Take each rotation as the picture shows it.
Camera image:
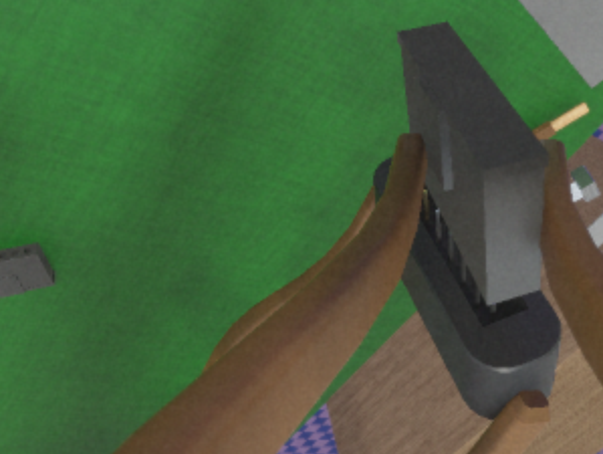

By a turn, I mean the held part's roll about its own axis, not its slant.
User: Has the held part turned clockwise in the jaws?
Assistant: no
